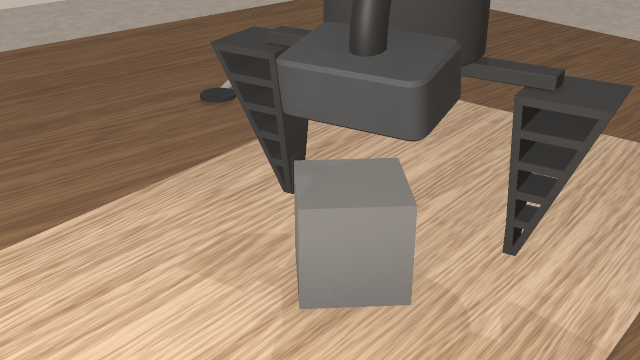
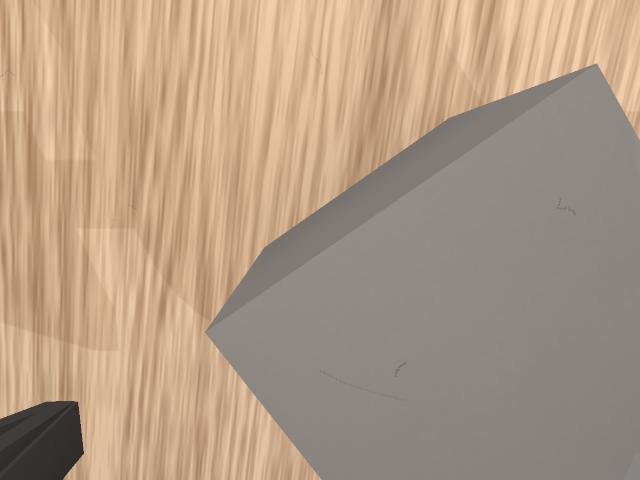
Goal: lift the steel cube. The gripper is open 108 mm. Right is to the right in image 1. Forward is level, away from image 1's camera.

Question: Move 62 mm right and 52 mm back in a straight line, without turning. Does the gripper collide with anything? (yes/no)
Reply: yes
